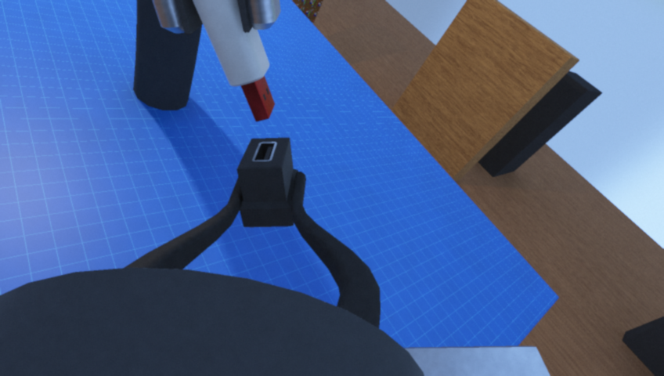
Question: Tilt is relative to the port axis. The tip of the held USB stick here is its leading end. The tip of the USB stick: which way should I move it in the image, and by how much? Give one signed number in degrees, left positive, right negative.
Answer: 13°
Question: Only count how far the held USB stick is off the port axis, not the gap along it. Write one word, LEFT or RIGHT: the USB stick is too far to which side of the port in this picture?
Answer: RIGHT
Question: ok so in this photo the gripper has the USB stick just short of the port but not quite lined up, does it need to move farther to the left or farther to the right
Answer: farther to the left
